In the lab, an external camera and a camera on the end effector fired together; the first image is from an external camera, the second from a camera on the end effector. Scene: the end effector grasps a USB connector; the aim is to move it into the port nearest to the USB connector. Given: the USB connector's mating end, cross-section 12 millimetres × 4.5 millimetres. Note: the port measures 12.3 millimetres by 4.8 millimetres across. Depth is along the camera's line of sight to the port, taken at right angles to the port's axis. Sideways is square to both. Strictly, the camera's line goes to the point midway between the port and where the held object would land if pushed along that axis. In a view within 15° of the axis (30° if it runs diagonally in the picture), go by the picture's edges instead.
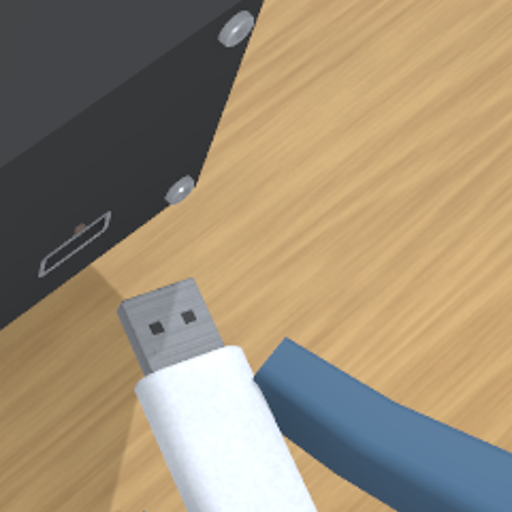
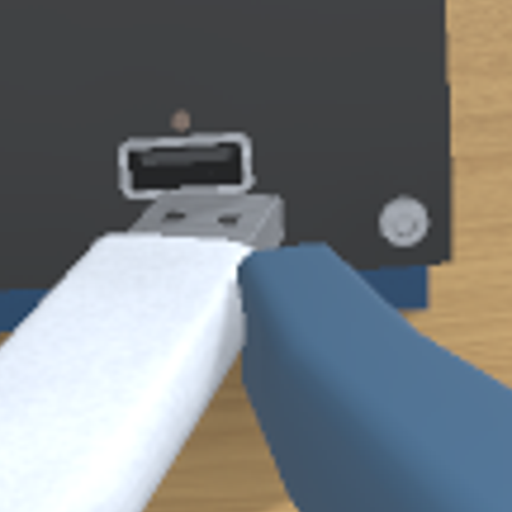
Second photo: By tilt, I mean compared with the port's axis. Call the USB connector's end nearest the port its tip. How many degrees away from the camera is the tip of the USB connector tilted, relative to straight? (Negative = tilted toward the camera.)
-10°

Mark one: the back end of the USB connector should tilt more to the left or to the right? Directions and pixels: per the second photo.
right

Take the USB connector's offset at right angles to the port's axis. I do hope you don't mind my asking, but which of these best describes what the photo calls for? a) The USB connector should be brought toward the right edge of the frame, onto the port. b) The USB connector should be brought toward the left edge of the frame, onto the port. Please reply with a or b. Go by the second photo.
b

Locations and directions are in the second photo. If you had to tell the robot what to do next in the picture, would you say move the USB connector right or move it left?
I'd say move it left.
